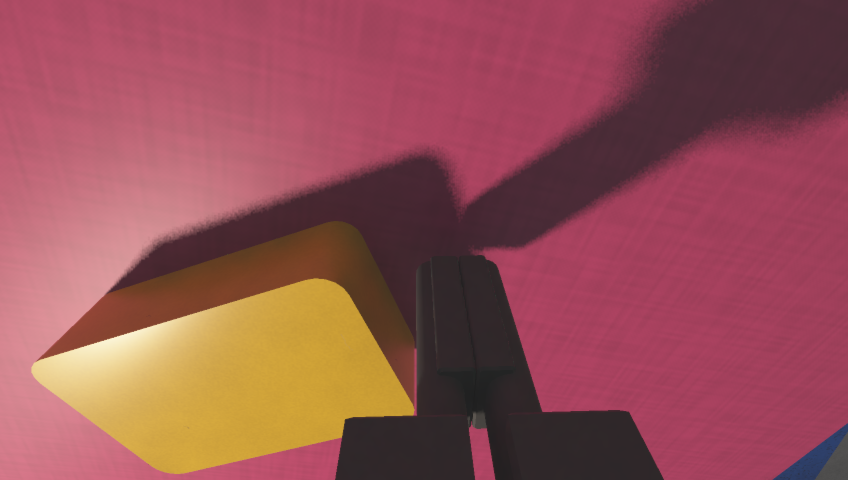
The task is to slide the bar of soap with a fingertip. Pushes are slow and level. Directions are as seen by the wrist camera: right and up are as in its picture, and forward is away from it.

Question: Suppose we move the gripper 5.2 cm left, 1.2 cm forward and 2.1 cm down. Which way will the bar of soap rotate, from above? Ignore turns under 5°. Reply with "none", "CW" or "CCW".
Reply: none

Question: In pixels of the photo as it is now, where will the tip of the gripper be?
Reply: (283, 346)

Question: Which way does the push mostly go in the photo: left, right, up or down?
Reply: left

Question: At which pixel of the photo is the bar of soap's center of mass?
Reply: (250, 357)

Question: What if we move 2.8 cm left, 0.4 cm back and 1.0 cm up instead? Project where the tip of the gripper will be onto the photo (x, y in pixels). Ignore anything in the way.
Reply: (352, 246)

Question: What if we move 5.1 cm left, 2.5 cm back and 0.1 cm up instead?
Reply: (225, 293)

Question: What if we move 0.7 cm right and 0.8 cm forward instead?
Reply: (478, 280)

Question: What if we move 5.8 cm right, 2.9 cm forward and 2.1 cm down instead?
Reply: (614, 334)
